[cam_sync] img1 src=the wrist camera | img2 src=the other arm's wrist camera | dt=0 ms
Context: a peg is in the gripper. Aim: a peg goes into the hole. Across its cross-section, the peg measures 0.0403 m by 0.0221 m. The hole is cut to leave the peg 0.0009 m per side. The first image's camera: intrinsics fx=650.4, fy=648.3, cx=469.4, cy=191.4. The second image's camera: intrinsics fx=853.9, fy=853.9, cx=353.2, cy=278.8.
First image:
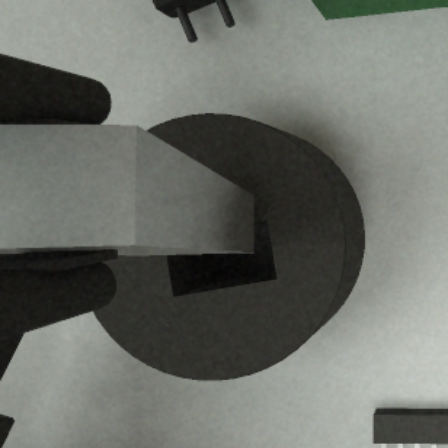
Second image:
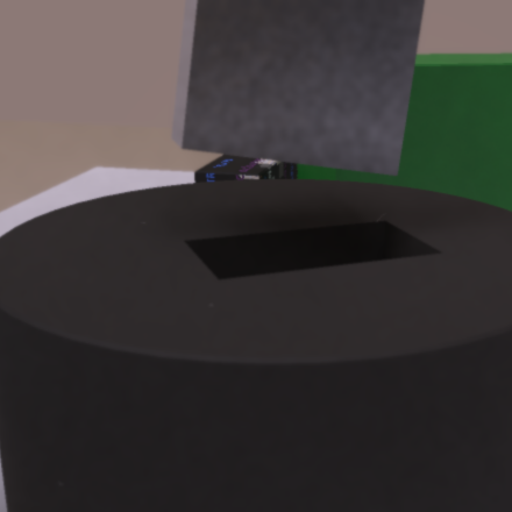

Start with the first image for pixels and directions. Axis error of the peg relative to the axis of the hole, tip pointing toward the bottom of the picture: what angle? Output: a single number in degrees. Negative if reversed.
+4
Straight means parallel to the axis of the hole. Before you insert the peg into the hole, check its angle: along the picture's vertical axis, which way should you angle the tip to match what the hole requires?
Up
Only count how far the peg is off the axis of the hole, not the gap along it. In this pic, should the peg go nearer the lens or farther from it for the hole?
Nearer
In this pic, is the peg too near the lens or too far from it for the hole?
Too far
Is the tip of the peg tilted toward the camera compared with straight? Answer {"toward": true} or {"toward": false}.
{"toward": false}
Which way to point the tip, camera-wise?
Toward the camera.
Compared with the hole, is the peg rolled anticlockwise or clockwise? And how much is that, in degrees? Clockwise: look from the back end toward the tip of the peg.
8° clockwise
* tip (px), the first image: (198, 225)
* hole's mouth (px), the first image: (220, 258)
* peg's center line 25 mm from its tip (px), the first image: (181, 221)
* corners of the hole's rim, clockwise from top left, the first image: (163, 238), (267, 220), (277, 279), (173, 296)
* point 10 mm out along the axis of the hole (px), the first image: (210, 261)
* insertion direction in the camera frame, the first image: [-0.01, 0.01, 1.00]
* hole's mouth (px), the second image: (311, 246)
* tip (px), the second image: (281, 156)
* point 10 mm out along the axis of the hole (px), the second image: (312, 193)
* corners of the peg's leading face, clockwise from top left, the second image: (171, 138), (363, 163), (397, 175), (181, 148)
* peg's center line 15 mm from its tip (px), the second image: (291, 78)
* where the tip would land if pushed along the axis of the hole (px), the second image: (281, 227)
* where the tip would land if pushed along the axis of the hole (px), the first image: (212, 223)
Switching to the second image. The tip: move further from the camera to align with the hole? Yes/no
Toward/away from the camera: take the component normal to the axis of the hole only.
no
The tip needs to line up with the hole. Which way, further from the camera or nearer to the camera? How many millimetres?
13.3 mm nearer
